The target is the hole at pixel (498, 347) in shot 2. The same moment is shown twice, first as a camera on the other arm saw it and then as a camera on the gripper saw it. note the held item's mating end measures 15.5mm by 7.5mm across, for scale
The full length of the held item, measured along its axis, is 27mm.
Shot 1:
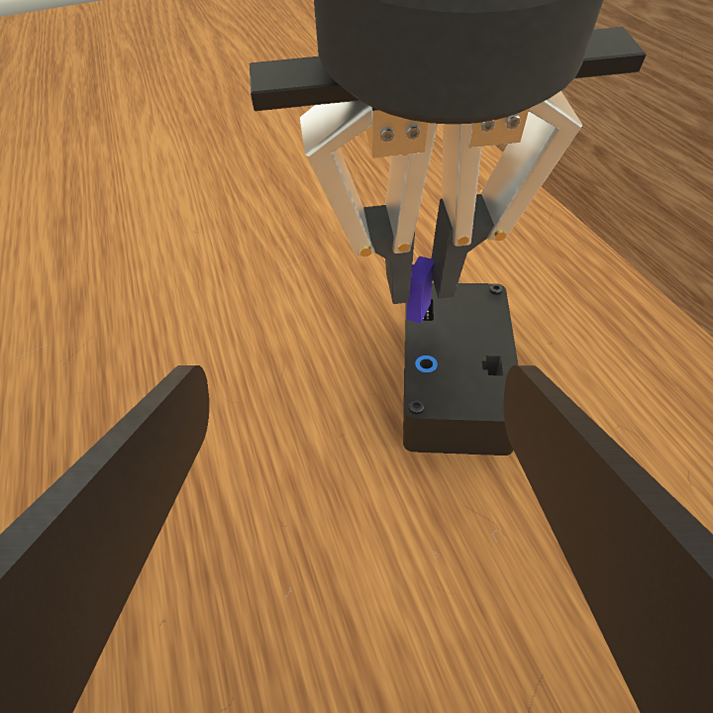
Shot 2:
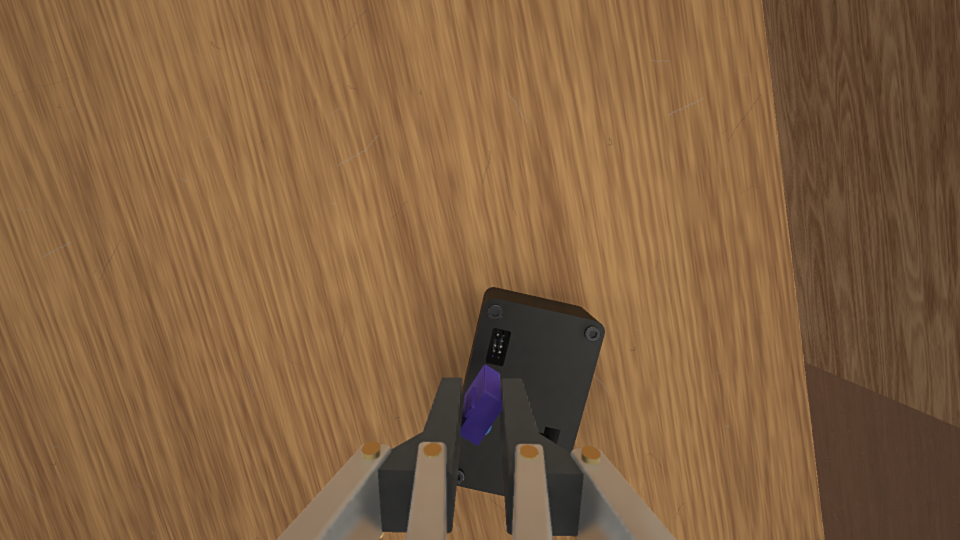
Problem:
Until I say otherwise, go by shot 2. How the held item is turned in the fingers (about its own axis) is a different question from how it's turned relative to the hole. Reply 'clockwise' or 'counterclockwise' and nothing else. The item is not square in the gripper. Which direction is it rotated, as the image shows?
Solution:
clockwise
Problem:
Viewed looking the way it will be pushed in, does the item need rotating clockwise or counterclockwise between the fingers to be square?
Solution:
counterclockwise
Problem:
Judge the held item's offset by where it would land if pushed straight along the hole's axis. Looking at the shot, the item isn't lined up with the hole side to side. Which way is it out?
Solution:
Left
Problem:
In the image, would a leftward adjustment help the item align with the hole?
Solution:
No
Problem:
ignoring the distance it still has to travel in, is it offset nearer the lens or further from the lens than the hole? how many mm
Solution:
further from the lens, 11.3 mm
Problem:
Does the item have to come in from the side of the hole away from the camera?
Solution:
Yes
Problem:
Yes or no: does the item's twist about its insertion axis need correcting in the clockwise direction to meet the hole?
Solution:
No
